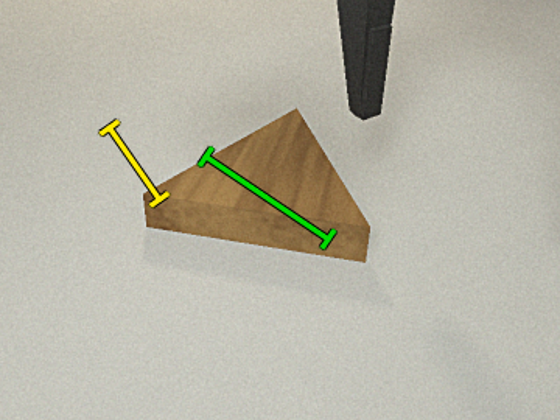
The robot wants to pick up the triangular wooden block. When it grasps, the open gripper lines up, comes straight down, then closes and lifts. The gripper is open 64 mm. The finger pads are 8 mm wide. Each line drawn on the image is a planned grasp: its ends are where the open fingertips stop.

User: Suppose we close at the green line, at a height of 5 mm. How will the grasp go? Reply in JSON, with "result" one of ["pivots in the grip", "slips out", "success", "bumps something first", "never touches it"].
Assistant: {"result": "bumps something first"}
